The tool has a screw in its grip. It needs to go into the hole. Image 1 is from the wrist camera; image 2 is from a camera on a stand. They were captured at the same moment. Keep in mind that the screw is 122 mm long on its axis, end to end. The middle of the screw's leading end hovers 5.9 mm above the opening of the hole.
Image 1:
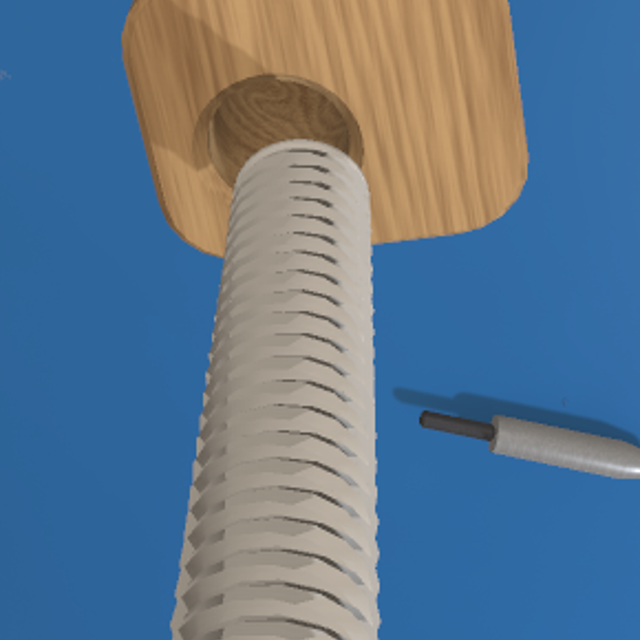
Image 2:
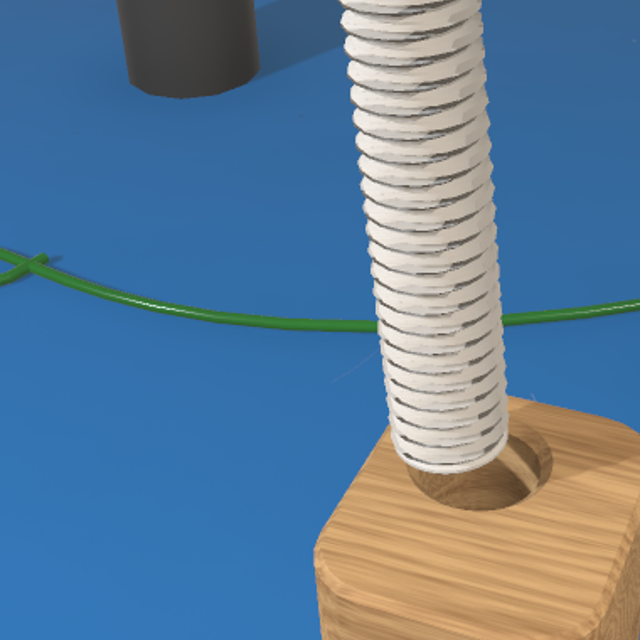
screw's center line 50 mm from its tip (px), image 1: [284, 470]

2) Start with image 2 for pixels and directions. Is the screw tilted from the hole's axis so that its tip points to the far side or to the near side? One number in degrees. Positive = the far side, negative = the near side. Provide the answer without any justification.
-2

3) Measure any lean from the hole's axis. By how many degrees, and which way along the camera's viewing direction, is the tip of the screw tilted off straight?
2° toward the camera
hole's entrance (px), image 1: [277, 150]
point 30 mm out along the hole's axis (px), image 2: [479, 317]
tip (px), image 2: [450, 439]

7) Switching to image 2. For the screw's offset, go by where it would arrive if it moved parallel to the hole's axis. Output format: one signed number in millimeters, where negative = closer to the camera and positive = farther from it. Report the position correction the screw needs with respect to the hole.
1

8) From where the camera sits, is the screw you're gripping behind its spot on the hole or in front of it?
In front
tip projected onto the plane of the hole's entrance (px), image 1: [303, 171]
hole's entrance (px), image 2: [479, 459]

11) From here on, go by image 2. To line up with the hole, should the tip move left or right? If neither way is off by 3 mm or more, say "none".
right
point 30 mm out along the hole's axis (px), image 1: [264, 273]

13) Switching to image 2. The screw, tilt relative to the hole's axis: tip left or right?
right

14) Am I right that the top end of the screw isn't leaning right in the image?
Yes
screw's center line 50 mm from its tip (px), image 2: [426, 173]
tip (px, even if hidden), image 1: [301, 193]
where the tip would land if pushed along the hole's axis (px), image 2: [451, 465]
